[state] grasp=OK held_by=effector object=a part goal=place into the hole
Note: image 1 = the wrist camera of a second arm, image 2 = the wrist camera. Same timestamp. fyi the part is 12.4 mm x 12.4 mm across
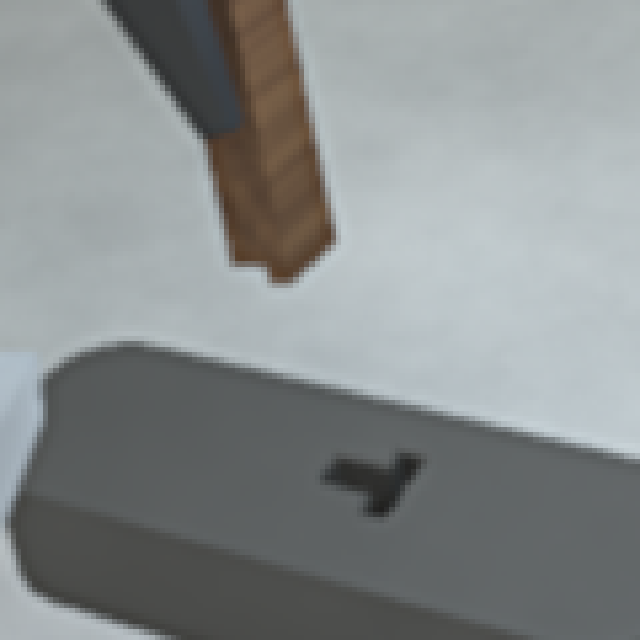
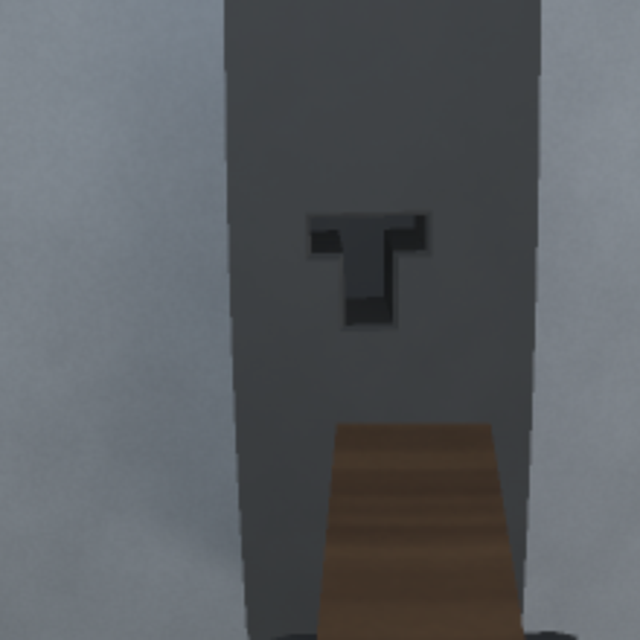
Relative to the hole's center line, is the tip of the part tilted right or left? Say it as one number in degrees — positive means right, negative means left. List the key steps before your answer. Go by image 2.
Tip at (412, 485)
10 mm back along its center line: (414, 557)
If it were straight, that would be at (429, 545)
The difference has a component of 17.7 px left
At about 13.38 px/mm, that's 17.7 / 13.38 = 1.3 mm
Its rear end leans asin(1.3 / 10) = 7° that way, so its tip points right
=> 7

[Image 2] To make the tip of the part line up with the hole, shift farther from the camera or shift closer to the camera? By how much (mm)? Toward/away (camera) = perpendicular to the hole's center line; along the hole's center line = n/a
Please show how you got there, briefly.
Image 2: tip at (412, 485), hole at (369, 272)
Image 1: tip at (277, 259), hole at (366, 475)
Let g be the gap along the axis, d the offset away from image 2's camera, and s the offset to the right in image 2
s ≈ -1.7 mm
In image 2 it looks 18.5 mm out along the axis: 0.31 g + 0.95 d + 0.02 s = 18.5
In image 1 it looks 30.2 mm out along the axis: 0.75 g + 0.24 d - 0.61 s = 30.2
Solving: g = 36.4 mm, d = 7.6 mm
=> closer, 7.6 mm

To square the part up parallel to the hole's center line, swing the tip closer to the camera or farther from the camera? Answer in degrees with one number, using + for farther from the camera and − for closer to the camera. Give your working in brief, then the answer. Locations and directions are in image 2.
If it were straight, the part would be seen about 29° from end-on
It's seen about 34° from end-on
Its rear end leans 34 - 29 = 5° farther from the camera, so its tip points closer to the camera
=> 5

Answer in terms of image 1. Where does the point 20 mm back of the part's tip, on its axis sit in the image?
(248, 127)

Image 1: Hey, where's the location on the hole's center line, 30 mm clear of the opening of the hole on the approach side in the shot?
(334, 305)

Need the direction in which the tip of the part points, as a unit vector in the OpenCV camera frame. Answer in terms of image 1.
[0.18, 0.95, 0.25]

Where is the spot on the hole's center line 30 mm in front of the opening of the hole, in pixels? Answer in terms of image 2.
(400, 373)

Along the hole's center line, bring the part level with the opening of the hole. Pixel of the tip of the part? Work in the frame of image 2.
(372, 337)

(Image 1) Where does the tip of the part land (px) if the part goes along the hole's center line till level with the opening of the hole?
(318, 464)

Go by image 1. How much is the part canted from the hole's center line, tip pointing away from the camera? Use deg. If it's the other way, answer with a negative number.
-9

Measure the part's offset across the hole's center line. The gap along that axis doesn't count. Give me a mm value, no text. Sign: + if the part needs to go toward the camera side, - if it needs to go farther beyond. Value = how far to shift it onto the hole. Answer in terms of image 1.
4.5
